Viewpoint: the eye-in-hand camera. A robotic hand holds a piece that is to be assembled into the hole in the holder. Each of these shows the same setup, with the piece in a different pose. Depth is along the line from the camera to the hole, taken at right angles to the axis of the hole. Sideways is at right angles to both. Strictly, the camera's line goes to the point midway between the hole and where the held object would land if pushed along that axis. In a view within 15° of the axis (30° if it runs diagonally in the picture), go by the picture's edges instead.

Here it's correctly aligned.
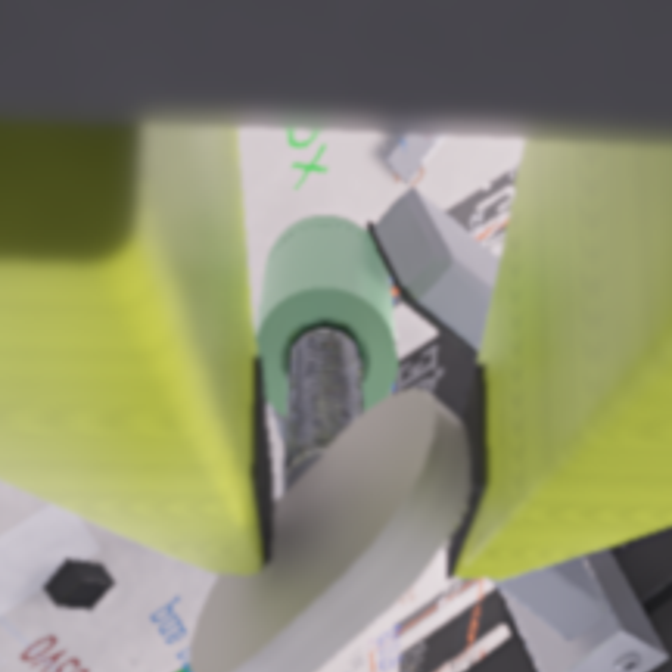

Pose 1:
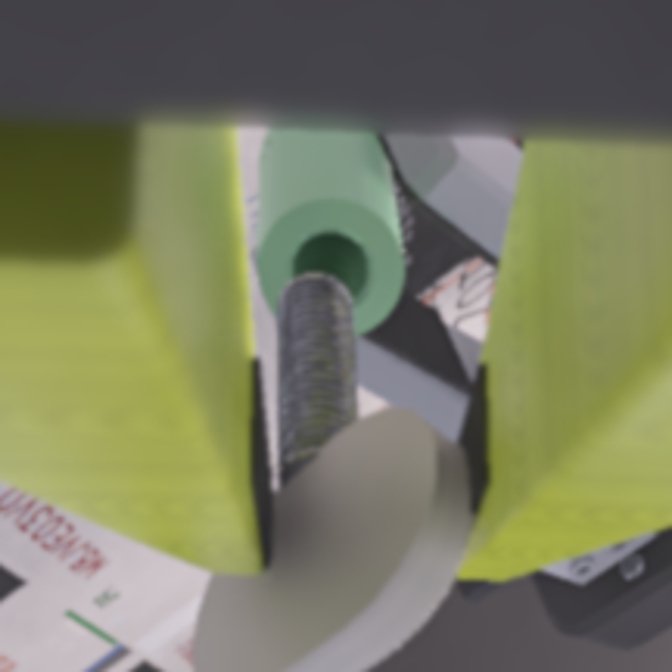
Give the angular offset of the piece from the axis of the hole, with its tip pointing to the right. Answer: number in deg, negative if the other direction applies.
1
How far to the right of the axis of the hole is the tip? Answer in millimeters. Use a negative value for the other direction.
-2

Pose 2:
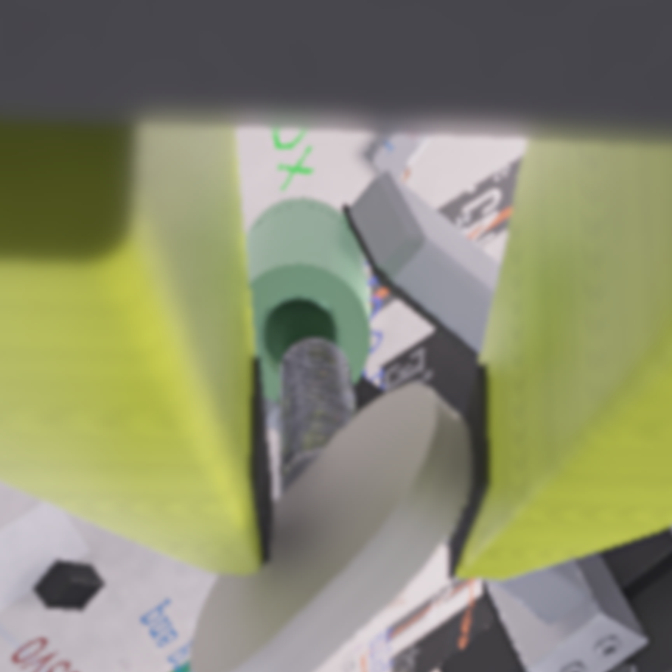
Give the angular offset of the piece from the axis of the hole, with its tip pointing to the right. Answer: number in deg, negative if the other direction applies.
-1
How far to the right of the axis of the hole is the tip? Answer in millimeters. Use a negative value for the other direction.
2

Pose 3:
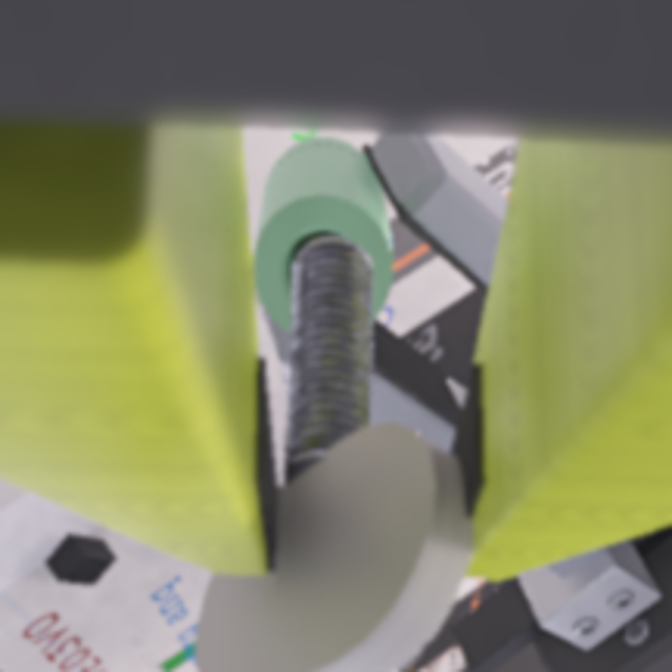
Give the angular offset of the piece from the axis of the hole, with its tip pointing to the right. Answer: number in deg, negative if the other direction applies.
1
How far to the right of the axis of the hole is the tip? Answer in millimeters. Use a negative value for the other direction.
1

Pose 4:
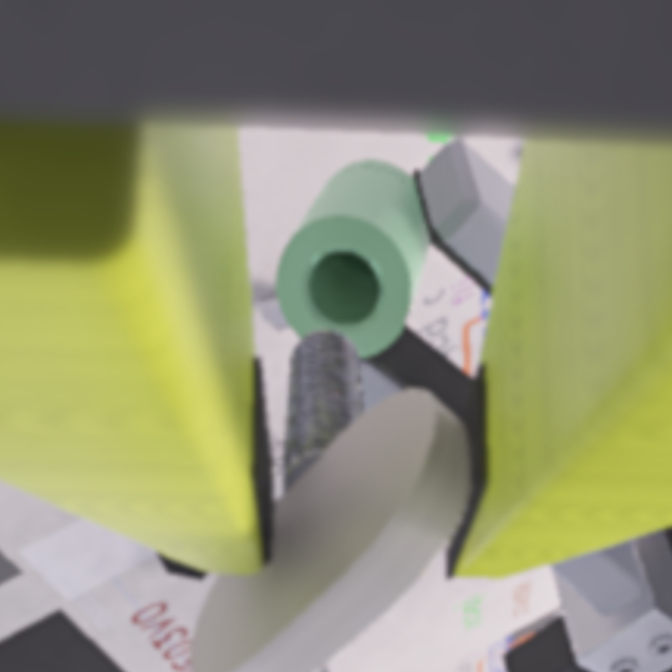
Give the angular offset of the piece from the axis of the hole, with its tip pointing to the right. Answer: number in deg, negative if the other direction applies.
-9

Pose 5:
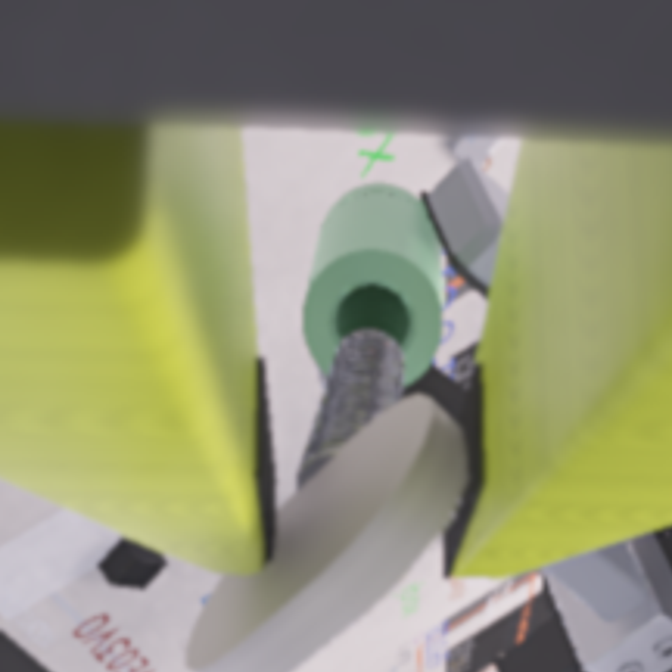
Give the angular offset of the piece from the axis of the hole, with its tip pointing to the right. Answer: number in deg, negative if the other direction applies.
4

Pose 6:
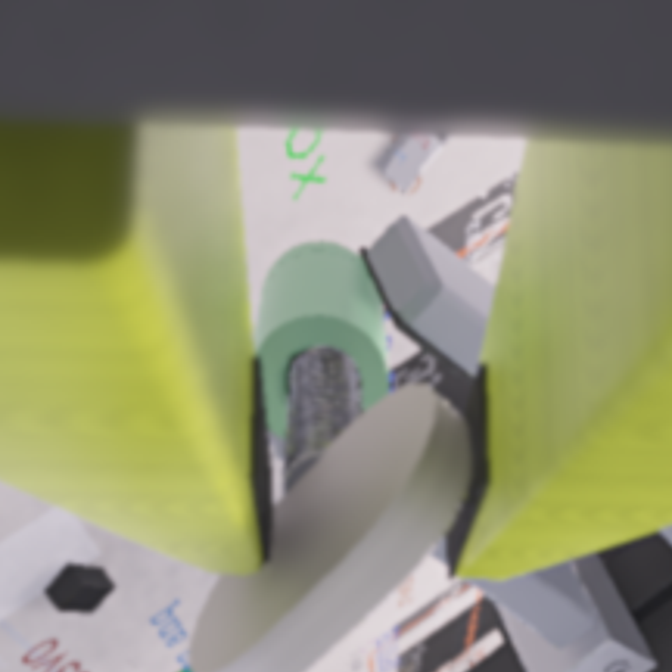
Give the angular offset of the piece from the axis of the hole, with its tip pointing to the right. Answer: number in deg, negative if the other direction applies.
0
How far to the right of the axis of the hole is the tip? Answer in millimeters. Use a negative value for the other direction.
1

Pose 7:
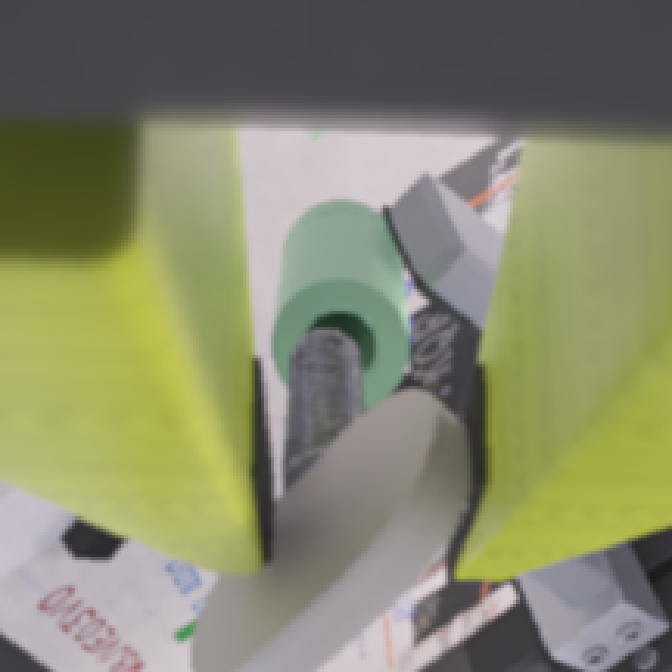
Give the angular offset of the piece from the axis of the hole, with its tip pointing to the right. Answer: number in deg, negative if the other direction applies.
-1
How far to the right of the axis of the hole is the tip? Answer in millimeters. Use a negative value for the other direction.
-2
